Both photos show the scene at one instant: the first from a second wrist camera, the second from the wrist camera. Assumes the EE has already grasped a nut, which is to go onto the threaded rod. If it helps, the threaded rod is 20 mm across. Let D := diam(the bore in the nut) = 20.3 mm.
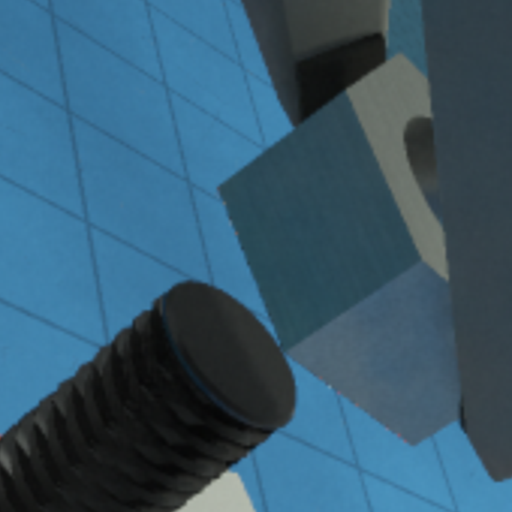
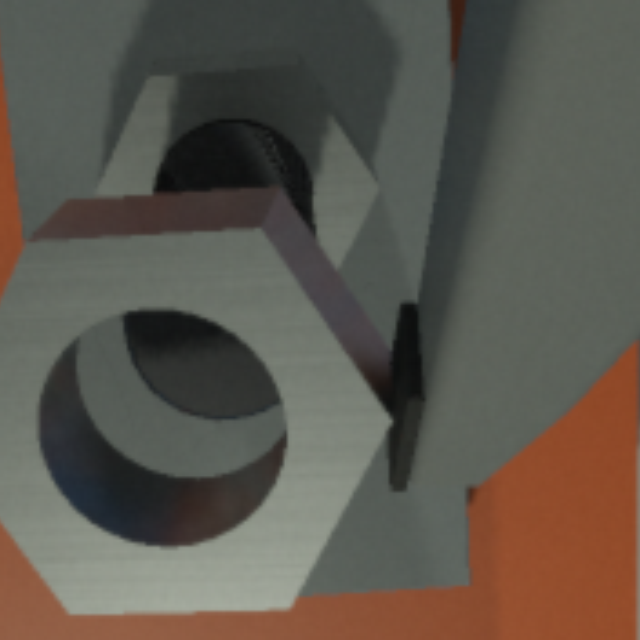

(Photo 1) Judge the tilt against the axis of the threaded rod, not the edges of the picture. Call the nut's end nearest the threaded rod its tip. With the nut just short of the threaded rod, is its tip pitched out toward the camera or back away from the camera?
Back away from the camera
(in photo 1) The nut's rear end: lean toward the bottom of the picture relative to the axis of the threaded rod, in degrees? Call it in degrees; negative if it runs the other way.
5
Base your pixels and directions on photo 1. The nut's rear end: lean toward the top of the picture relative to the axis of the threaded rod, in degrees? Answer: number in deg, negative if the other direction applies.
-5
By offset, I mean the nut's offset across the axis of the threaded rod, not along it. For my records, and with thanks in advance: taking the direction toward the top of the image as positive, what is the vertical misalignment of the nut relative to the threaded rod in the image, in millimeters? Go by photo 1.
-2.3 mm
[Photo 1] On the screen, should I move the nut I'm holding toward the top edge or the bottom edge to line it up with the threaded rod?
top
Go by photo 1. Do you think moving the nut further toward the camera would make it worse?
Yes
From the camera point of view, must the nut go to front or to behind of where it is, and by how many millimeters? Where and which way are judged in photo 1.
To behind, 1.4 mm
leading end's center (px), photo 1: [343, 289]
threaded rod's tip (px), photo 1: [236, 349]
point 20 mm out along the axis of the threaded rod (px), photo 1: [369, 238]
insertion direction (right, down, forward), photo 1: [-0.73, 0.58, 0.37]
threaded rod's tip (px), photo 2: [223, 327]
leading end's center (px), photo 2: [189, 371]
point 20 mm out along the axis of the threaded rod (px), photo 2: [218, 388]
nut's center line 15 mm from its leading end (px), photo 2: [164, 423]
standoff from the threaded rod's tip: 14.7 mm
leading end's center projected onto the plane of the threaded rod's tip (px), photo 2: [194, 326]
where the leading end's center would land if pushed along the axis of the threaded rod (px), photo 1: [245, 370]
